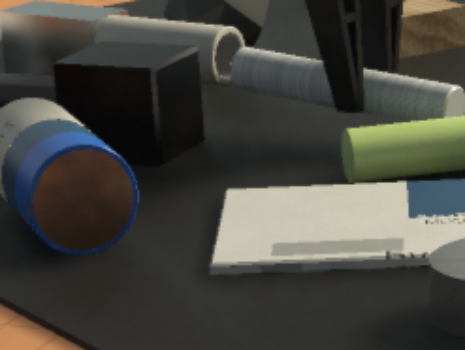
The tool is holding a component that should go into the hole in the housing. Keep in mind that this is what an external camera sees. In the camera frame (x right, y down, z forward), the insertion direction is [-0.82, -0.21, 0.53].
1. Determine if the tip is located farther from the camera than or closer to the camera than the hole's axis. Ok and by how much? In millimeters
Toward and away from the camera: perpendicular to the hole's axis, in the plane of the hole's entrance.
Farther, 2.2 mm
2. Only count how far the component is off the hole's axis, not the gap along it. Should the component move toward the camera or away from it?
toward
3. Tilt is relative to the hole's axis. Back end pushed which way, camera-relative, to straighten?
Toward the camera.
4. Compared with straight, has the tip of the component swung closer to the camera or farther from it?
closer
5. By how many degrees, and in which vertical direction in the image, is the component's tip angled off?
4° up
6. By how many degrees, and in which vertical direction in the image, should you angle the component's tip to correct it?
4° down
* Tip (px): (240, 67)
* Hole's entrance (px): (229, 56)
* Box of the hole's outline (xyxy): [216, 34, 242, 78]
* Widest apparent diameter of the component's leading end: 39 px
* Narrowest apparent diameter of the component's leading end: 21 px
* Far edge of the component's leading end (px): (251, 68)
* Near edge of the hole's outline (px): (216, 54)
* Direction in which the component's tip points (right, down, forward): [-0.83, -0.26, 0.49]
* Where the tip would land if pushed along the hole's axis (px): (233, 66)
